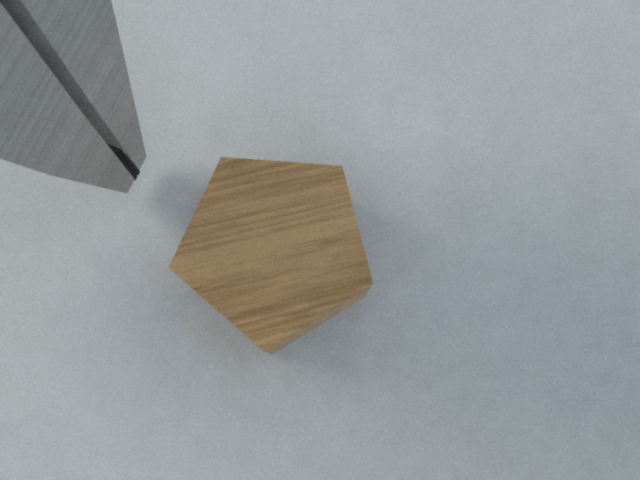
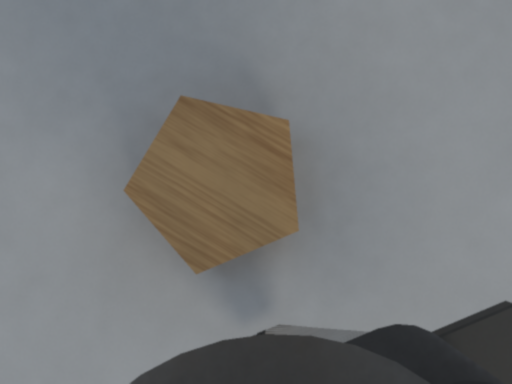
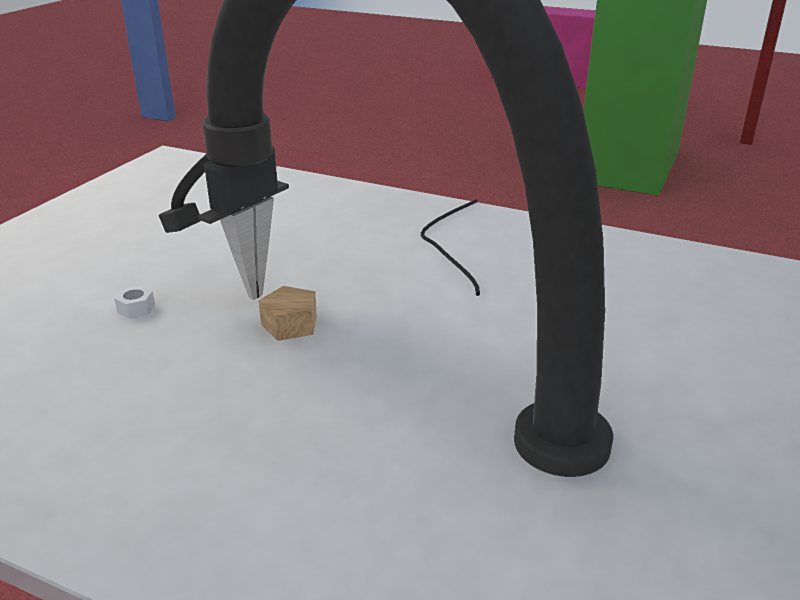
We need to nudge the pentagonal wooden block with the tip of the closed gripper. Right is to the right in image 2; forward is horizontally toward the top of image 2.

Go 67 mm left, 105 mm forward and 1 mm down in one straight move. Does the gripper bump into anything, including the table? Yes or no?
Yes
